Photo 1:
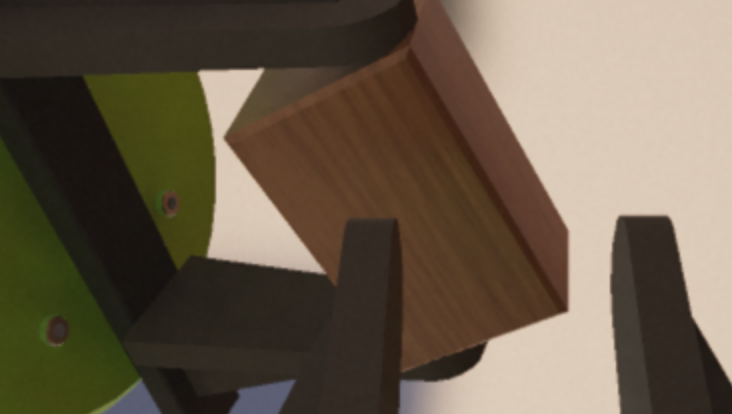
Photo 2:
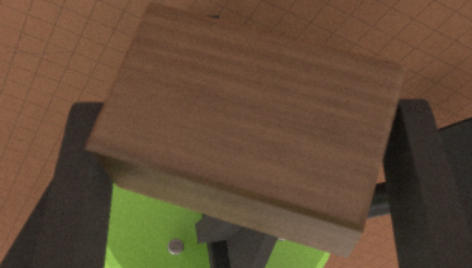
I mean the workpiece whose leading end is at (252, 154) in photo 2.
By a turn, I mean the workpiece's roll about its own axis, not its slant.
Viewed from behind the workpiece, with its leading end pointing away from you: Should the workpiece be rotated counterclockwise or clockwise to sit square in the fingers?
counterclockwise

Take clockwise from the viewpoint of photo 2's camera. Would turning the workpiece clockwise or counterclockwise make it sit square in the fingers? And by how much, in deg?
counterclockwise, 19°

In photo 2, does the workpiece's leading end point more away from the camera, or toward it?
away

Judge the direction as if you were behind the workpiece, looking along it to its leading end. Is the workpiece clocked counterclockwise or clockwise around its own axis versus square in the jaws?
clockwise

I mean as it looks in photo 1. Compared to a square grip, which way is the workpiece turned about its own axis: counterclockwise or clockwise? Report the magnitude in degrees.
counterclockwise, 19°
